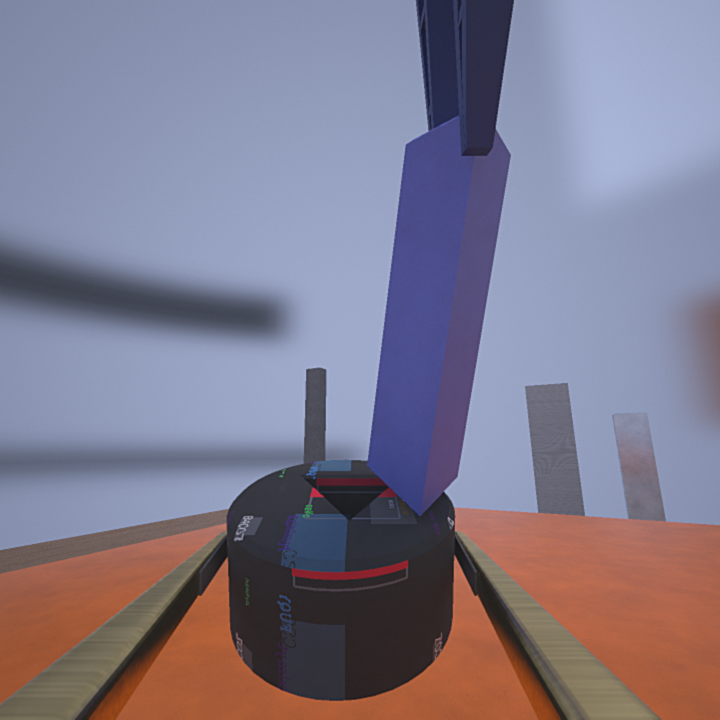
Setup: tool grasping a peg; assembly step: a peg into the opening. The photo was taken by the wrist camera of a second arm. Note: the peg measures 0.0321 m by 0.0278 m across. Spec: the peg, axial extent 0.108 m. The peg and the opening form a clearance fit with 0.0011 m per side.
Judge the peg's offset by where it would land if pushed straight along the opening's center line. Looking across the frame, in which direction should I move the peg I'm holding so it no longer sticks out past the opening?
To the left.

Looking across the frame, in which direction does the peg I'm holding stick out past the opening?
To the right.

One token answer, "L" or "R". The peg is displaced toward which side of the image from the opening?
R

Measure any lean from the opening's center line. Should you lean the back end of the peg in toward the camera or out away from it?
away

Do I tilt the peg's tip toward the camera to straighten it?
Yes.

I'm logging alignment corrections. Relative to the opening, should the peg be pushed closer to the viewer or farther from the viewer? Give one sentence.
It should be pushed farther from the viewer.

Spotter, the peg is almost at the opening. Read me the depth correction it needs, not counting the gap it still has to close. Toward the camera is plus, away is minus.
-4.7 mm

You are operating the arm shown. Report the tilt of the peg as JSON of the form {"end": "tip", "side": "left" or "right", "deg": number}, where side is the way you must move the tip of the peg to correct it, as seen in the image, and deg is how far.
{"end": "tip", "side": "right", "deg": 7}

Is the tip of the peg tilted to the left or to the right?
The tip is tilted to the left.

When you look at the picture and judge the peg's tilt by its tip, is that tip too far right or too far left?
The tip is too far left.

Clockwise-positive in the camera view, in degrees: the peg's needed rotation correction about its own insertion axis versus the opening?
-3°

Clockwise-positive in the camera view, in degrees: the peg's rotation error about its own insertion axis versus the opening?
3°
